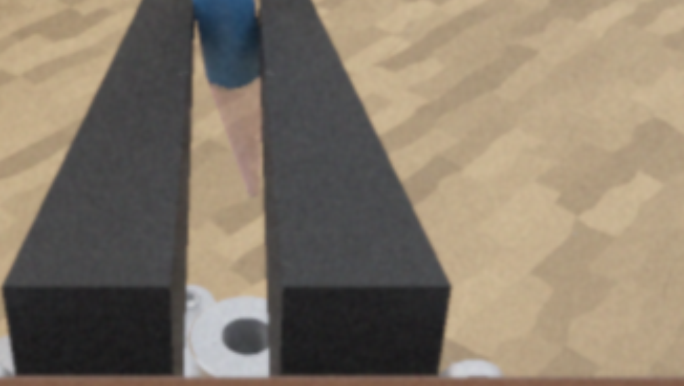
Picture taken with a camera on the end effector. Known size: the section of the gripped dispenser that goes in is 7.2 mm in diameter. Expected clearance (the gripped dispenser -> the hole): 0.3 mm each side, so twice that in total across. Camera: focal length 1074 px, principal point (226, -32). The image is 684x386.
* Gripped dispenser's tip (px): (253, 193)
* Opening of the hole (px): (247, 336)
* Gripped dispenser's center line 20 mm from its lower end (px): (235, 76)
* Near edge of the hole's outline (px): (247, 355)
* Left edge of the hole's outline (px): (221, 335)
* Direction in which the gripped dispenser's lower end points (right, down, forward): [0.13, 0.85, 0.51]

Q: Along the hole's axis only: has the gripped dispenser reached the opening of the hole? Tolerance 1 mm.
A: No
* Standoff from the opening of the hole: 25.6 mm
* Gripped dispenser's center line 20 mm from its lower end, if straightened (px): (254, 66)
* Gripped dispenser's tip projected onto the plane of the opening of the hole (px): (252, 336)

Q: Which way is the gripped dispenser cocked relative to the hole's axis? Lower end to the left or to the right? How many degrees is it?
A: 7° right

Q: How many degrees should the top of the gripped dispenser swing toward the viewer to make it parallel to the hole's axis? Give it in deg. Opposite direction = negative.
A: -6

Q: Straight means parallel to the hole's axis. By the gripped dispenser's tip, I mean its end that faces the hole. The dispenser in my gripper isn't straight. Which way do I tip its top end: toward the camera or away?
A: Away from the camera.
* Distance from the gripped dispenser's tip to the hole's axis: 0.7 mm
